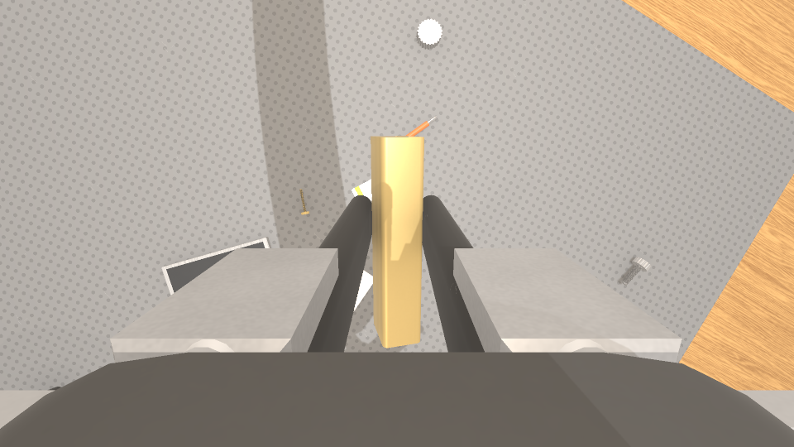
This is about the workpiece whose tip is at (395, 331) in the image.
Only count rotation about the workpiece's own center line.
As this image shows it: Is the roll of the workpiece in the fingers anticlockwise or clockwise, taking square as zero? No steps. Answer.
Anticlockwise

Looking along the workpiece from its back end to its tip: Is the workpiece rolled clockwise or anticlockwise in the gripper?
Anticlockwise

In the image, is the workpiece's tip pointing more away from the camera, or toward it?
Away
